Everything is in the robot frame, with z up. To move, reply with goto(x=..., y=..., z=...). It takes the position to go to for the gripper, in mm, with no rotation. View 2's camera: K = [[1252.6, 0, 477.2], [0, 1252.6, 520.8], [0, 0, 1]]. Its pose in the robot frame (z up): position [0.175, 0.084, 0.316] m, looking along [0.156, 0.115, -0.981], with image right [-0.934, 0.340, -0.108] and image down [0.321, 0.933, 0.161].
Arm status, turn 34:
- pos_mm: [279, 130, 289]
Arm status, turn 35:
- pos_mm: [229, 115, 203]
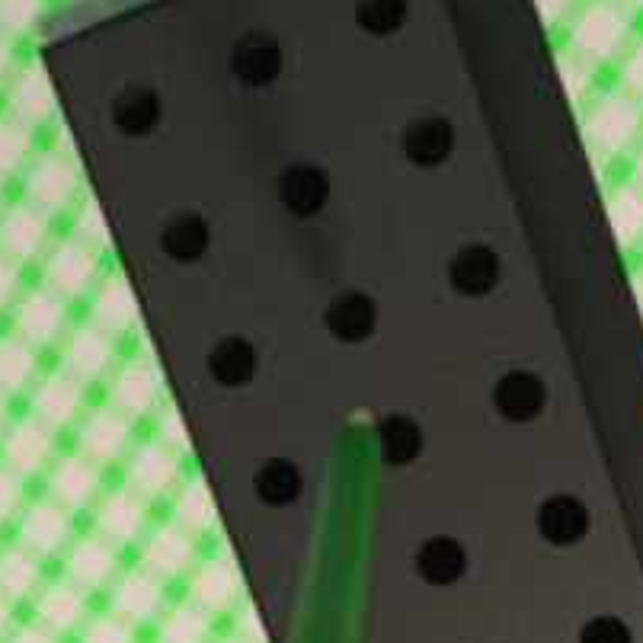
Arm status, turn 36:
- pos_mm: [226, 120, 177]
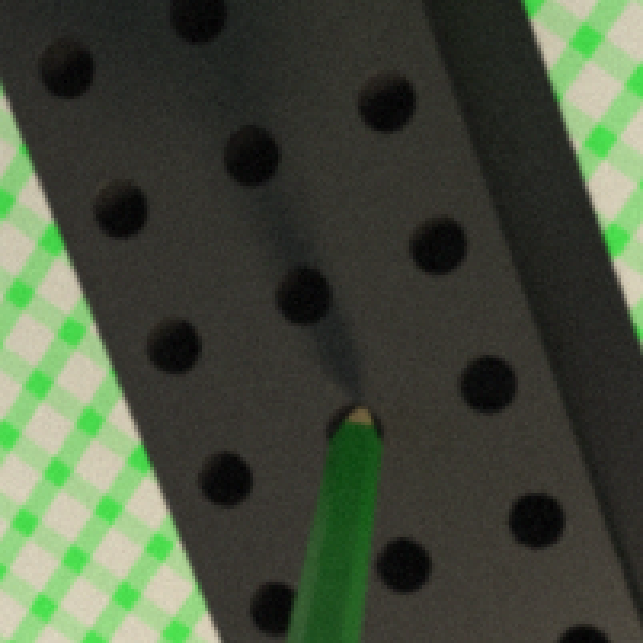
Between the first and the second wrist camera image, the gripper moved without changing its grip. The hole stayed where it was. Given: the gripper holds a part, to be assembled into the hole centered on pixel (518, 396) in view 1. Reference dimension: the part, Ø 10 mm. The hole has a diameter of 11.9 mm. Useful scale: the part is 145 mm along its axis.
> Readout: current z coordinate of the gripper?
177 mm
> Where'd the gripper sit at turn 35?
[229, 115, 203]
